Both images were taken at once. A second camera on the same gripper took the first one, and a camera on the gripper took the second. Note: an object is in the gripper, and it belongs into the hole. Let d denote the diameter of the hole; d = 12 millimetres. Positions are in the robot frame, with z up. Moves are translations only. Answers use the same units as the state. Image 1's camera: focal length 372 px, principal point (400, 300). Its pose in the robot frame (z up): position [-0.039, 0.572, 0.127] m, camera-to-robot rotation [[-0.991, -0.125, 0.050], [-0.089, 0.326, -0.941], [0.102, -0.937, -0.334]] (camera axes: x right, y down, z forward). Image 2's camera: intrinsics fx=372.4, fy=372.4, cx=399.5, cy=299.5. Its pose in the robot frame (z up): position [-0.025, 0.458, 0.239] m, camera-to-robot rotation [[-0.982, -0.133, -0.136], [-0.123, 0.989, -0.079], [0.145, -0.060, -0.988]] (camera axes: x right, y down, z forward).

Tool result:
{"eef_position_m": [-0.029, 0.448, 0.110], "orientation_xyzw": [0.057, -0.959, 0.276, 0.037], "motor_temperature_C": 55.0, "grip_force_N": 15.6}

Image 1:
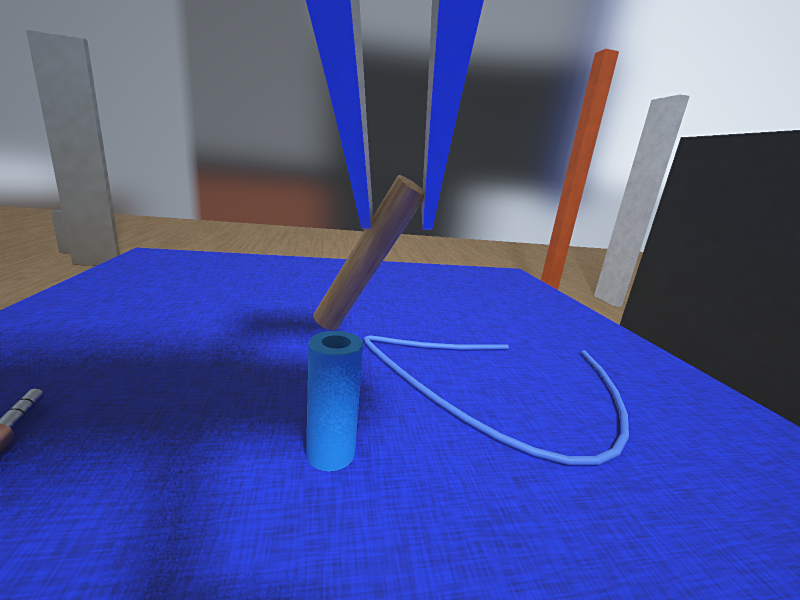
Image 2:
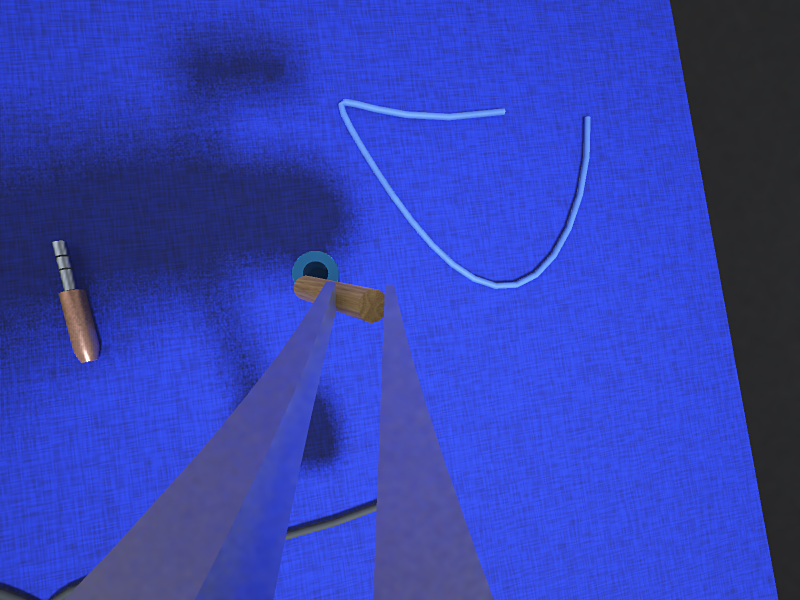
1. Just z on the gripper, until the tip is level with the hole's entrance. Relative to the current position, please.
[0.000, 0.000, -0.013]
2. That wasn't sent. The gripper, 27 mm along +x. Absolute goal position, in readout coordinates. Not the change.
[-0.002, 0.448, 0.110]
